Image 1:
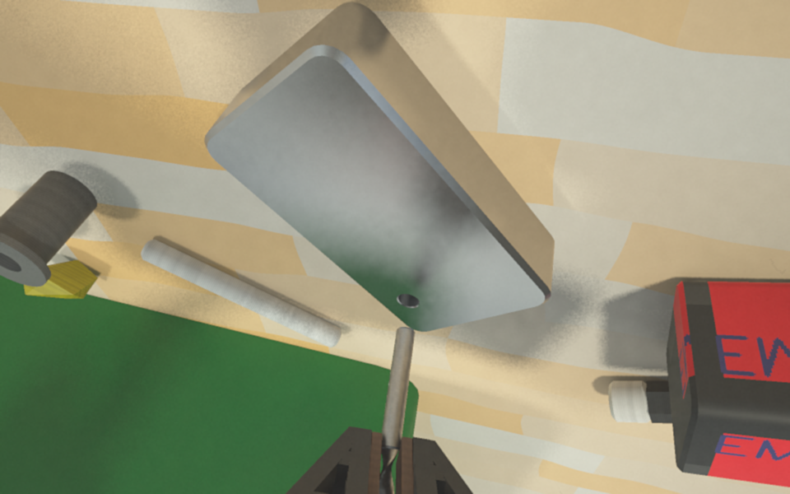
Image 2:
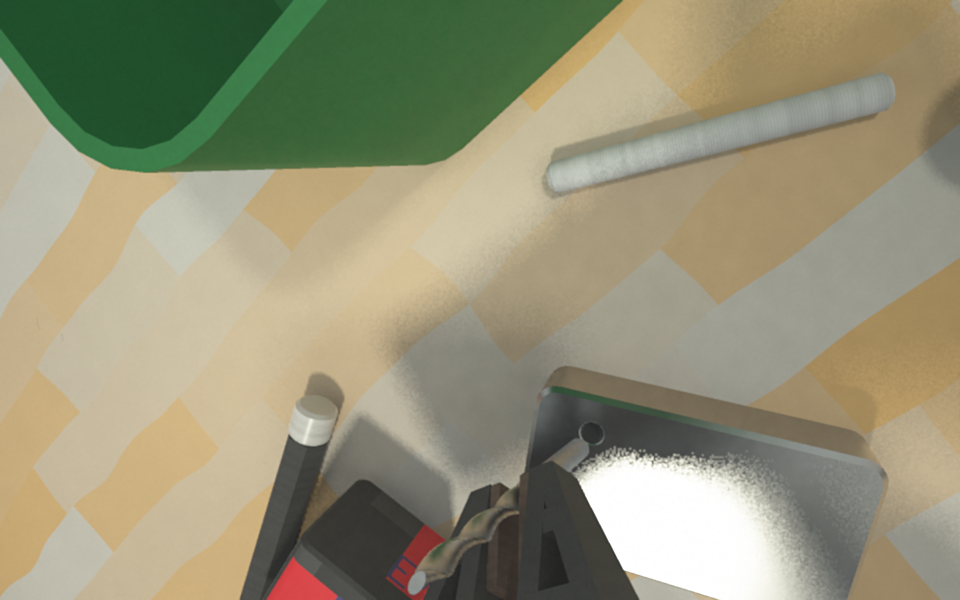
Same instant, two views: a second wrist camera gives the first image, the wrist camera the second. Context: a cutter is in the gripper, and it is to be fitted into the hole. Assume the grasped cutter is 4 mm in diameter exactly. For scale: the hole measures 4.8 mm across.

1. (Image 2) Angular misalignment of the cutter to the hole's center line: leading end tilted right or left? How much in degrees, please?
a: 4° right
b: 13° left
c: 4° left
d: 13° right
d
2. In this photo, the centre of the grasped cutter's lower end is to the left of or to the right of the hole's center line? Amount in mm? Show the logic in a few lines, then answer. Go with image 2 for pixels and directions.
Leading end at (580, 447), hole at (591, 433)
Gap along the axis ≈ 6.8 mm
Pushed straight in, it lands at (585, 433)
Its miss has a component of 6.1 px left
Scale that way ≈ 5.03 px/mm
Offset = 6.1 / 5.03 = 1.2 mm
Answer: left, 1.2 mm
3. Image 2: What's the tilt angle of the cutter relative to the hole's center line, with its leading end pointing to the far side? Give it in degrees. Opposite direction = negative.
2
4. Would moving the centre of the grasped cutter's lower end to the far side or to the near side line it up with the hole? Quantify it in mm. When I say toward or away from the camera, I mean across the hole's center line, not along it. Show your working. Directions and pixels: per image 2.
Image 2: leading end at (580, 447), hole at (591, 433)
Image 1: leading end at (406, 329), hole at (408, 301)
Let g be the gap along the axis, d the offset away from image 2's camera, and s the offset to the right in image 2
s ≈ -1.2 mm
In image 2 it looks 3.4 mm out along the axis: 0.43 g + 0.9 d + 0.01 s = 3.4
In image 1 it looks 6.0 mm out along the axis: 0.84 g - 0.36 d - 0.42 s = 6.0
Solving: g = 6.8 mm, d = 0.6 mm
Answer: near side, 0.6 mm
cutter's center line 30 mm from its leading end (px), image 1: (385, 481)
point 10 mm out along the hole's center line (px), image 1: (397, 339)
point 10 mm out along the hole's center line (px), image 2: (584, 455)
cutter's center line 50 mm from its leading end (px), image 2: (434, 568)
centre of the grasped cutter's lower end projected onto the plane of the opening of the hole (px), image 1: (413, 303)
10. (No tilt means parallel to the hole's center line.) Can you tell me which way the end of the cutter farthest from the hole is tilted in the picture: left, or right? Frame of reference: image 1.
Right
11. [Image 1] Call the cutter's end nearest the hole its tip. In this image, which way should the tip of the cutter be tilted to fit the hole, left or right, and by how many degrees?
Right, 7 degrees
